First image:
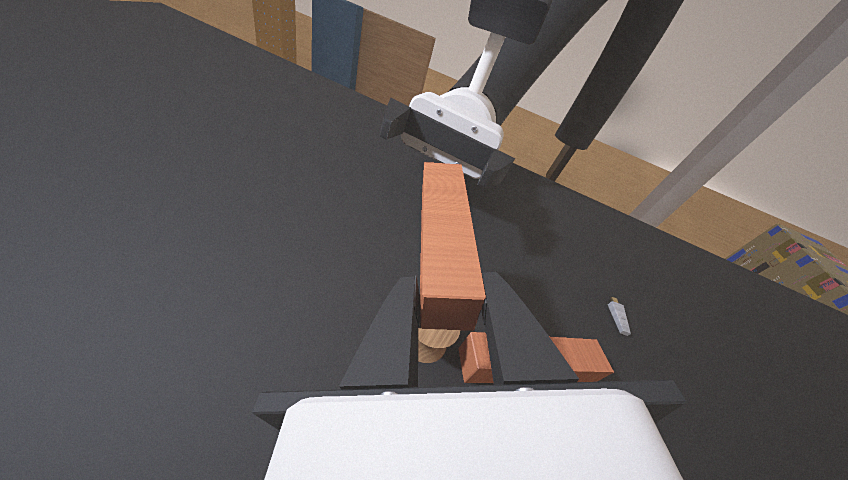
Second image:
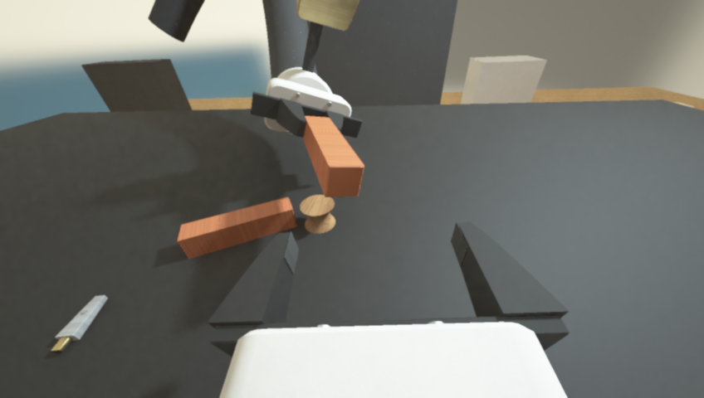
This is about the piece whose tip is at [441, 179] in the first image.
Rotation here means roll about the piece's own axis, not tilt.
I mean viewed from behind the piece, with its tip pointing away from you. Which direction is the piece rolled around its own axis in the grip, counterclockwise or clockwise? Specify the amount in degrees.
Clockwise, 9 deg

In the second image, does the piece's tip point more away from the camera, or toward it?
Toward
